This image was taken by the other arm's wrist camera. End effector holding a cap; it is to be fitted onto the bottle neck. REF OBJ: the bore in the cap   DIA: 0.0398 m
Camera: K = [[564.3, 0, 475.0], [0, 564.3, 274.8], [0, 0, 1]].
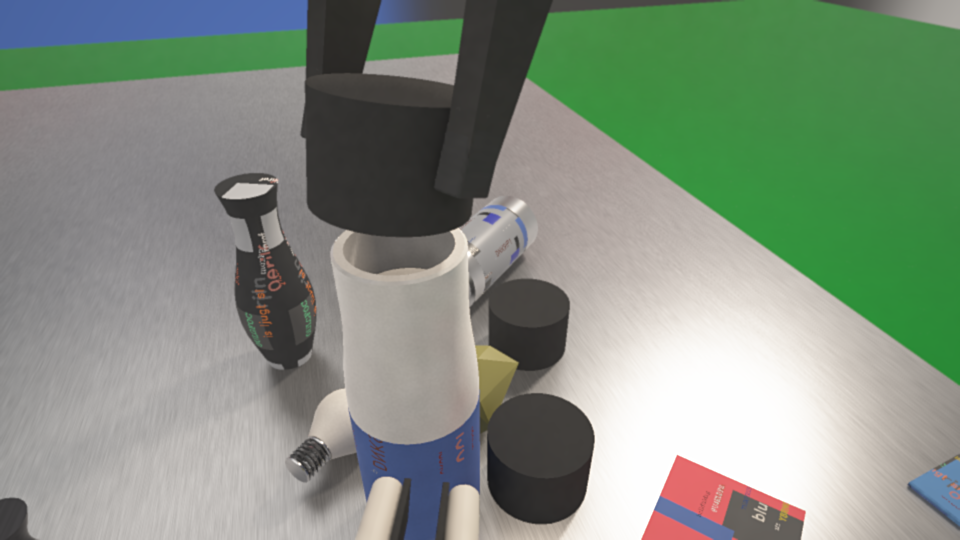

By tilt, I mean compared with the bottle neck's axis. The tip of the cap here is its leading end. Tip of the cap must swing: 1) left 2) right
2

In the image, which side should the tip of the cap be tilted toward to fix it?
Right

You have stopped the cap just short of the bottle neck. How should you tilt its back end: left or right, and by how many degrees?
Left, 8°

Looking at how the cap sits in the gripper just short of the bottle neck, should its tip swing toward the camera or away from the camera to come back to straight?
Its tip should swing 7° away from the camera.

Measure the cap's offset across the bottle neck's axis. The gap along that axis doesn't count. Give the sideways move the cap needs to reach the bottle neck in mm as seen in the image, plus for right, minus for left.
+1 mm

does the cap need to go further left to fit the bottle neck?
no

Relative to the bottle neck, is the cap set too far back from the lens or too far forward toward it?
Too far forward toward the lens, 1 mm.

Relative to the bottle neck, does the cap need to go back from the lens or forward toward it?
Back from the lens, 1 mm.
